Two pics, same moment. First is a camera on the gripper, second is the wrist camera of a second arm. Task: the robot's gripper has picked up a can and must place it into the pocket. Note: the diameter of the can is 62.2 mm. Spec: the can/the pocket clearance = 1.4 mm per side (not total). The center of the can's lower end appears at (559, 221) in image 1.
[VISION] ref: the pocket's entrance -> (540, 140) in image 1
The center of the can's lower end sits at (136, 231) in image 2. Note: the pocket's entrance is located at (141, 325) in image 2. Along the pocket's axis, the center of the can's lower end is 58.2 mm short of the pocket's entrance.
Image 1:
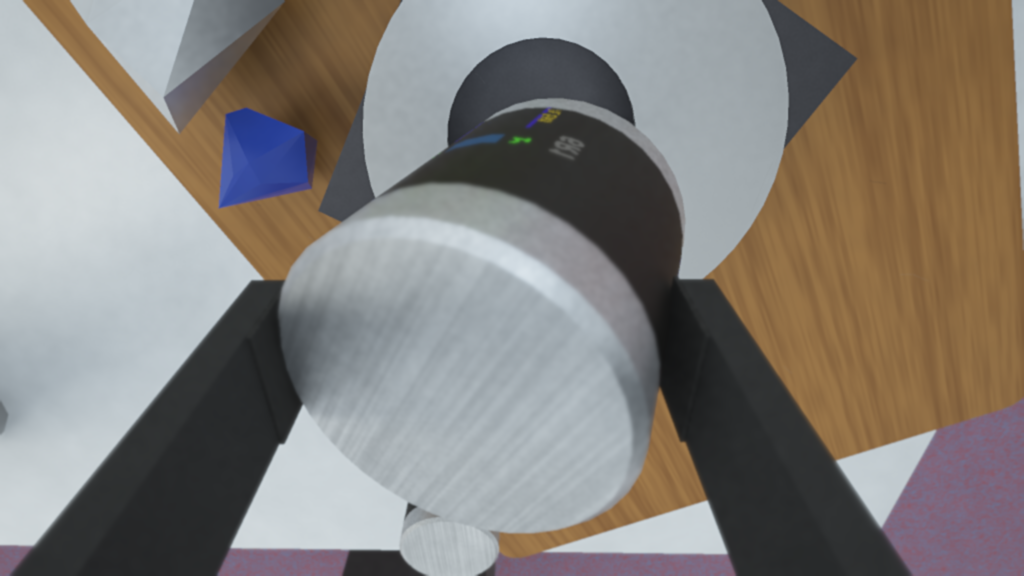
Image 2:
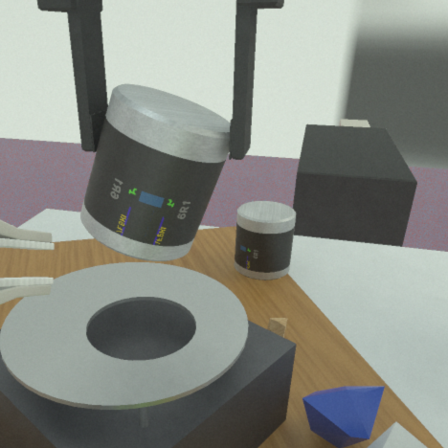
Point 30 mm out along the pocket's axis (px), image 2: (139, 281)
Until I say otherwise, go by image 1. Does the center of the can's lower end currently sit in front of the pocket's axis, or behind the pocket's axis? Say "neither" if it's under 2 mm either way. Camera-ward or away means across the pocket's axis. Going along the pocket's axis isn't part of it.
Behind
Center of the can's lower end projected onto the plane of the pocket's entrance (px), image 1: (548, 155)
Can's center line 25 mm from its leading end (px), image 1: (530, 268)
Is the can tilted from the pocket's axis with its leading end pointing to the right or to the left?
Right
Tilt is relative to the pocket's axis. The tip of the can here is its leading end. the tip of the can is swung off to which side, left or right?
right
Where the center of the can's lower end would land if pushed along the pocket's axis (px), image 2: (140, 319)
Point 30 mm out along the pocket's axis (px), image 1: (544, 167)
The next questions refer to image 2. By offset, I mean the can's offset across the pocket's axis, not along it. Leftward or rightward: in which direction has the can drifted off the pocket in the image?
Leftward
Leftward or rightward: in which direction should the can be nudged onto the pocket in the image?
Rightward
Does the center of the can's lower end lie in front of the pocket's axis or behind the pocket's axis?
Behind
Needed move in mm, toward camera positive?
6 mm
